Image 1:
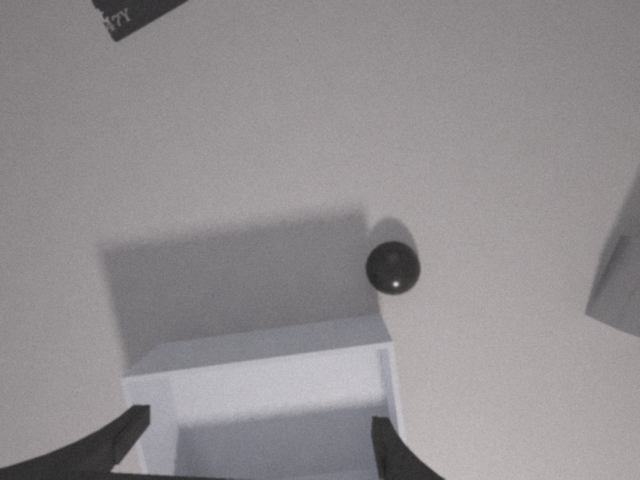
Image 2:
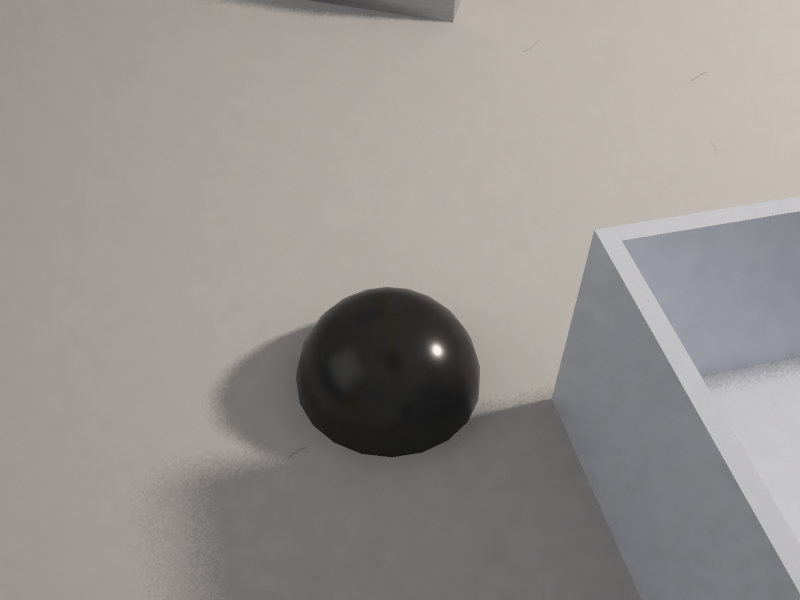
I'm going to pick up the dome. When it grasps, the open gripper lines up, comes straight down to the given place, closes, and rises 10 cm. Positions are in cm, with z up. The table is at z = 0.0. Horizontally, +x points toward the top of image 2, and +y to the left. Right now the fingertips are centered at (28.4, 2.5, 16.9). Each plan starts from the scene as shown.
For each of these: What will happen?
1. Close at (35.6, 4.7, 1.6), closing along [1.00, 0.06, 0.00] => It slips out of the fingers as they lift.
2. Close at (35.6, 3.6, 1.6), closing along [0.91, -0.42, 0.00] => It slips out as the fingers close.
